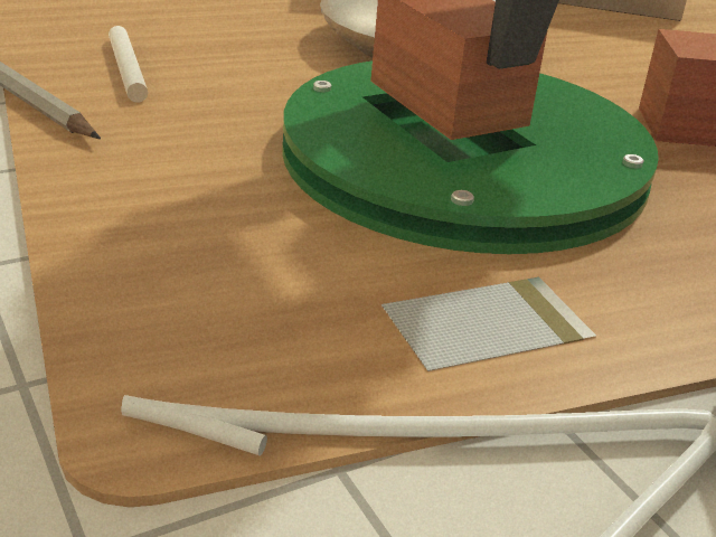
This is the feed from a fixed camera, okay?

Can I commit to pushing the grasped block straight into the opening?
Yes. It's lined up and straight, so push it straight in.
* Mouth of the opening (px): x=445, y=120
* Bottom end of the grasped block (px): x=447, y=102
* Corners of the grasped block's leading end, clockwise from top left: x=370, y=81, x=444, y=71, x=529, y=126, x=451, y=140
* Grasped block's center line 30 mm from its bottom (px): x=459, y=17
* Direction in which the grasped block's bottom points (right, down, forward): [-0.07, 0.84, 0.54]
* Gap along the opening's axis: 6.4 mm
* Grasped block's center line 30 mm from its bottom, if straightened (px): x=458, y=17
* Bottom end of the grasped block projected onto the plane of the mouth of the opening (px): x=445, y=120
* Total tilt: 0 degrees
